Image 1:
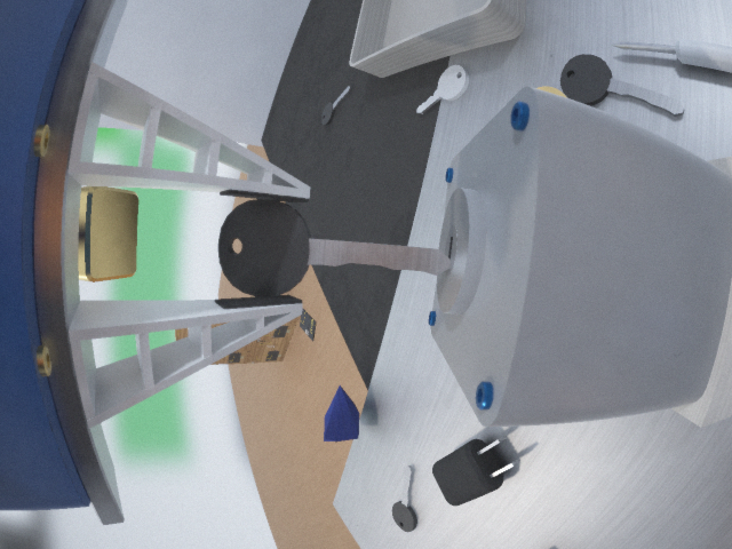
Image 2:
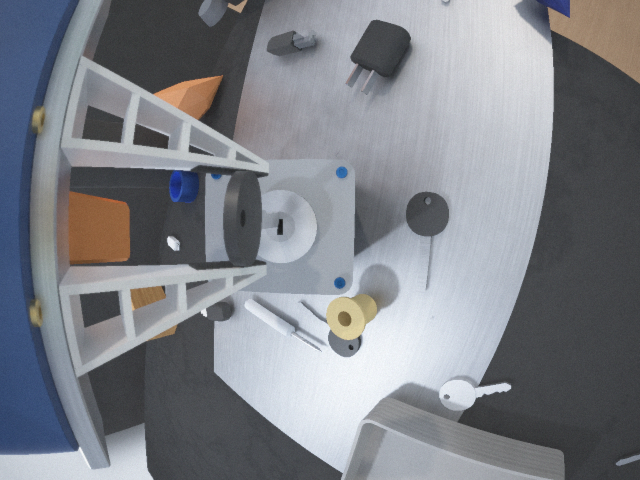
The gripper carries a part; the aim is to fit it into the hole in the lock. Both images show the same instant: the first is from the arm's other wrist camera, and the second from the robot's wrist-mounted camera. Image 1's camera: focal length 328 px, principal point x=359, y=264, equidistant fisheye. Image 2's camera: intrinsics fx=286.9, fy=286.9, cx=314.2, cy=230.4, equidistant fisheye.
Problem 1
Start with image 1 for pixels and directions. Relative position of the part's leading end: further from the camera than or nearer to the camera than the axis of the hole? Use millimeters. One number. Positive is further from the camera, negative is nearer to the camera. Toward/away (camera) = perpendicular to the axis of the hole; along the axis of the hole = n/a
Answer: -1.3
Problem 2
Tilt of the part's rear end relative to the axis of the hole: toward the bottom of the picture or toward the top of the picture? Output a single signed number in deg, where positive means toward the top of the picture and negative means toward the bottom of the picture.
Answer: -1.8
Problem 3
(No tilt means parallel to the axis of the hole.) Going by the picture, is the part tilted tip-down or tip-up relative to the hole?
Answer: tip-up
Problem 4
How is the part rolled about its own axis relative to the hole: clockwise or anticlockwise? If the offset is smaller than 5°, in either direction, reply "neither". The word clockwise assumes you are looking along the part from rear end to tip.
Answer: neither
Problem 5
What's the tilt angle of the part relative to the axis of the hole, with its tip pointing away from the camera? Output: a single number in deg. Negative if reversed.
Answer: -0.9
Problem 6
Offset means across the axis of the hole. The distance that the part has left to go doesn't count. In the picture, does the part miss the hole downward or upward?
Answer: It misses downward in the picture.
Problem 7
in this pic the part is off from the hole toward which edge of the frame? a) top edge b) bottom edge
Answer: b
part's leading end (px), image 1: x=449, y=263
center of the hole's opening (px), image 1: x=450, y=250
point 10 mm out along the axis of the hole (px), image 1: x=408, y=245
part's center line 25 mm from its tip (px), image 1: x=341, y=254
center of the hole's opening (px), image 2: x=280, y=226
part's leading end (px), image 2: x=276, y=219
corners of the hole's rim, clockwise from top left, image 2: x=277, y=218, x=282, y=218, x=282, y=234, x=277, y=234
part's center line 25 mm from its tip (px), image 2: x=262, y=218
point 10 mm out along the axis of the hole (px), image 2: x=275, y=228
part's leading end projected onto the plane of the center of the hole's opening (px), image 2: x=276, y=219
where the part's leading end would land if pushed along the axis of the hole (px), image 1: x=450, y=263
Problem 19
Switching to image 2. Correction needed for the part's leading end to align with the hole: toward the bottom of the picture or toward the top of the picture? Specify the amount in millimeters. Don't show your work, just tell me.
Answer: 3.1 mm down
